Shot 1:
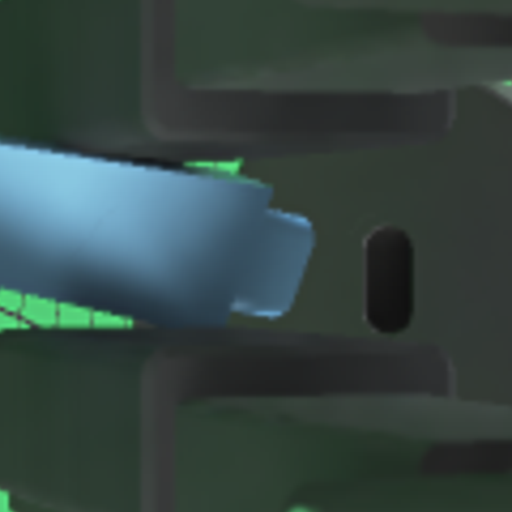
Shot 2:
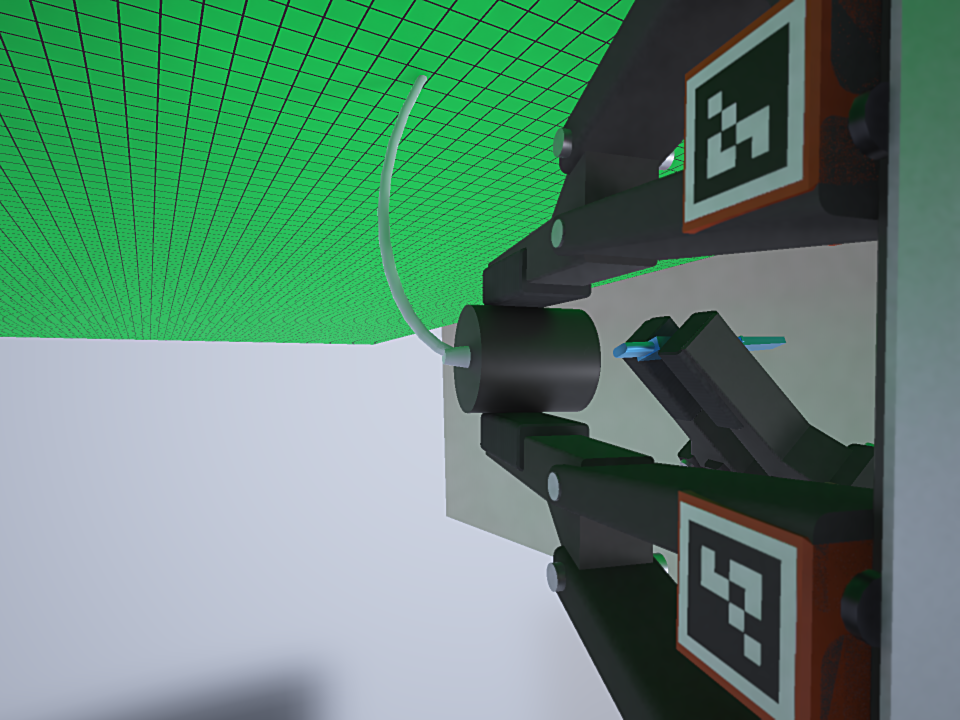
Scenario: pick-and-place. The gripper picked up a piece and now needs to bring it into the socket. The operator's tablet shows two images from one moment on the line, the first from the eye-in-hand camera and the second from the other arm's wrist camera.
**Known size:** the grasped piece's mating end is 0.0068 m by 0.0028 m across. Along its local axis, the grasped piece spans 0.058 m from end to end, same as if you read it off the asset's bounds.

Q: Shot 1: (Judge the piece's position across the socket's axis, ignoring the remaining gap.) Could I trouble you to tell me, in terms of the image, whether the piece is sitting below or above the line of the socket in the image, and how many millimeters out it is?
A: Above, 1 mm
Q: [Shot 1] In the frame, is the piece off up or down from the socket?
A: up
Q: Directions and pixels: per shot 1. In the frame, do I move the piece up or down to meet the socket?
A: down
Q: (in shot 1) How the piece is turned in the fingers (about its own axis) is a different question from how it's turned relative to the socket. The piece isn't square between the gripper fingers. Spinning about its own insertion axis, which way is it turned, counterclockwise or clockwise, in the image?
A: clockwise
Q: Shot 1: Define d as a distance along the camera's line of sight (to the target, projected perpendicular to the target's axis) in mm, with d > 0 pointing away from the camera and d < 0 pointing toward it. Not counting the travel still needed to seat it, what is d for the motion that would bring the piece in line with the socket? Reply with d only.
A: -2
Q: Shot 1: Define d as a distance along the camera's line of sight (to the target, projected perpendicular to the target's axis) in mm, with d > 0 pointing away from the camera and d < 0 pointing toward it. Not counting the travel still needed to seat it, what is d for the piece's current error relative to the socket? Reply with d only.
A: 2
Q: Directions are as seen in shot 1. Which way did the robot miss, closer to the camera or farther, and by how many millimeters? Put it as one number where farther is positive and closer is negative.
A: +2 mm
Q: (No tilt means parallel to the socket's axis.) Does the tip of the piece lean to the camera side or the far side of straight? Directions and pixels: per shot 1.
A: It leans to the camera side, by 3°.
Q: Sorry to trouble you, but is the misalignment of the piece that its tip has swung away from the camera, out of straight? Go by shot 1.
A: No
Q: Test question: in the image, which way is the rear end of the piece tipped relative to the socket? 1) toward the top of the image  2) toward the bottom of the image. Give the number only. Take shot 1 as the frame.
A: 1
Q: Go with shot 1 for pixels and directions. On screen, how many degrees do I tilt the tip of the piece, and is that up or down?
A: 5°, up
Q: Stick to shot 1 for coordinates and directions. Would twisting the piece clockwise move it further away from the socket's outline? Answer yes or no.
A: Yes
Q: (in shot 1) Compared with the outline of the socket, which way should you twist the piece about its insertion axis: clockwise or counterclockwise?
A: Twist it counterclockwise.
